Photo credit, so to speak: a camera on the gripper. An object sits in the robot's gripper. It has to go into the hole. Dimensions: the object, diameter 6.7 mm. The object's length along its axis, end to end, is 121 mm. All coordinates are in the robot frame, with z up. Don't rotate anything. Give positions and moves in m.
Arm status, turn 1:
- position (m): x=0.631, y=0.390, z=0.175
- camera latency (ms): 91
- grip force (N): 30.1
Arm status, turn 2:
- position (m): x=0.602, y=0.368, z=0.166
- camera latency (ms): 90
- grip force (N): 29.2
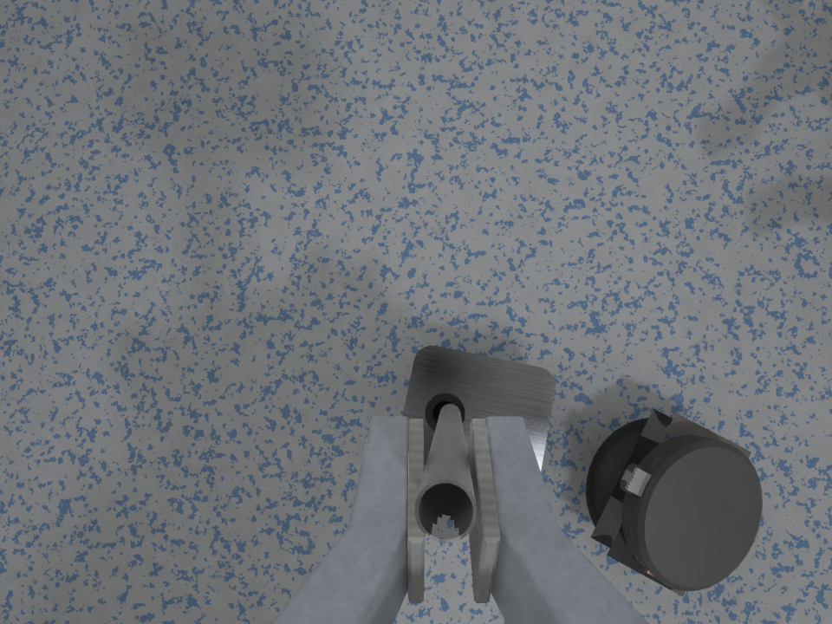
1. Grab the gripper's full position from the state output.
x=0.602, y=0.368, z=0.166
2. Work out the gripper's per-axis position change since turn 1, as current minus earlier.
x=-0.029, y=-0.022, z=-0.009
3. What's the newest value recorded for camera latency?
90 ms
